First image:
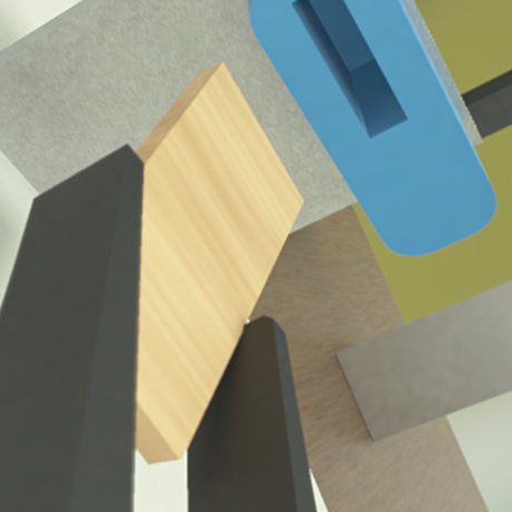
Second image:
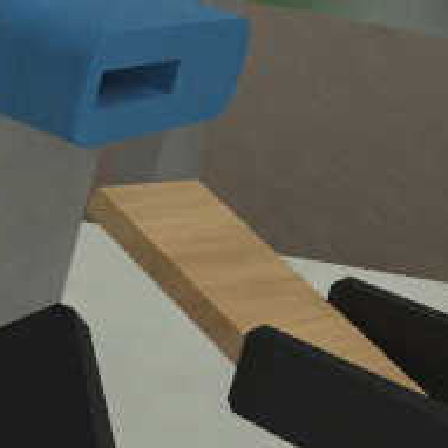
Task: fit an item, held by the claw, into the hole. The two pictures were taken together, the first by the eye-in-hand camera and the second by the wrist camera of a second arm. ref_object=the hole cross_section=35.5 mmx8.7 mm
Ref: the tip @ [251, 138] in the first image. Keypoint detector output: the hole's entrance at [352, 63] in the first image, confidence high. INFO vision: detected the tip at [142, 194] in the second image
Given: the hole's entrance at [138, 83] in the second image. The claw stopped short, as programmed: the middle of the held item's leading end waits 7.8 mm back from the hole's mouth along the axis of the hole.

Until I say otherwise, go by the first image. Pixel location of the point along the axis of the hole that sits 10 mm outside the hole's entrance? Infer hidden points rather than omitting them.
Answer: [360, 89]

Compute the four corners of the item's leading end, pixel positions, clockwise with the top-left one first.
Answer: [196, 73], [223, 61], [304, 200], [277, 209]

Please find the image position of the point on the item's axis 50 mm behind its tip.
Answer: [160, 287]

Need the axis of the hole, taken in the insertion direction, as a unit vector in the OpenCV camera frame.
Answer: [0.00, -0.64, 0.76]

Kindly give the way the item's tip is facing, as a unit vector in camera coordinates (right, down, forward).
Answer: [0.36, -0.58, 0.74]

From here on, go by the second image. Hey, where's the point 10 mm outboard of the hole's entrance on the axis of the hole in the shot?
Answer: [178, 98]

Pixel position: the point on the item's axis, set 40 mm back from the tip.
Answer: [268, 317]

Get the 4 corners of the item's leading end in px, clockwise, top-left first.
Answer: [97, 186], [197, 179], [184, 200], [84, 209]

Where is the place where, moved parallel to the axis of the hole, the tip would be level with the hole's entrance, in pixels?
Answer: [112, 181]

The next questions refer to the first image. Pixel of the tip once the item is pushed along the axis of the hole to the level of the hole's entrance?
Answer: [249, 118]

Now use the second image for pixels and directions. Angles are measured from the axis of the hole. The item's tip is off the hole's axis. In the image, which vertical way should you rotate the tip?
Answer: Down

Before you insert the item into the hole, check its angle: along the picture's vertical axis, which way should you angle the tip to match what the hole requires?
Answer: Down

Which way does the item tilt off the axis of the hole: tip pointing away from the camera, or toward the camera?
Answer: Away

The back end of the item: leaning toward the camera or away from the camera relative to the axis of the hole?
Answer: Toward

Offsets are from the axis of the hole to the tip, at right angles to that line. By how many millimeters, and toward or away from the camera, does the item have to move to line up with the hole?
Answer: 6.5 mm toward the camera.

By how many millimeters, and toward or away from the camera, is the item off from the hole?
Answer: 6.5 mm away from the camera.

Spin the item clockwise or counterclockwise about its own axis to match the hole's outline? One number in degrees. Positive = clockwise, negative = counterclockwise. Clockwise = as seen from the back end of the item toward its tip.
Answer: 1.6

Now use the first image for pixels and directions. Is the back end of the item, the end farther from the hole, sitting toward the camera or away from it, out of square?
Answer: Toward the camera

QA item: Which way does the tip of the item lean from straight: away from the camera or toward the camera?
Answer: The tip leans 7.8° away from the camera.
